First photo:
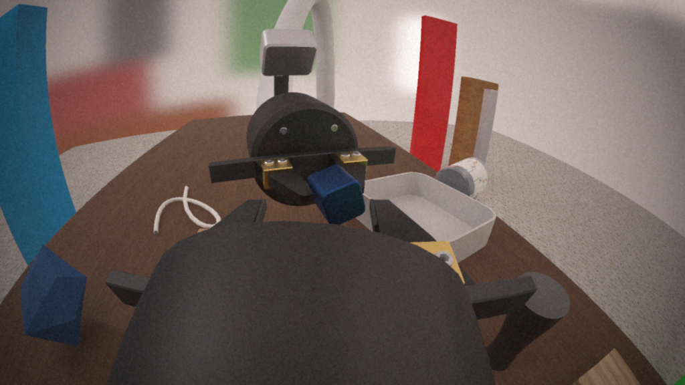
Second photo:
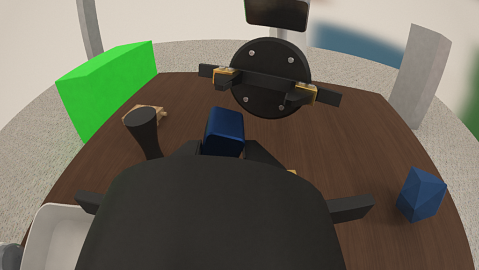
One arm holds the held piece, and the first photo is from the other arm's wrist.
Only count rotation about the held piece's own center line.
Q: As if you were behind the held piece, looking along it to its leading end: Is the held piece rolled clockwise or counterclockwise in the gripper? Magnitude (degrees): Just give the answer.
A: Clockwise, 18°
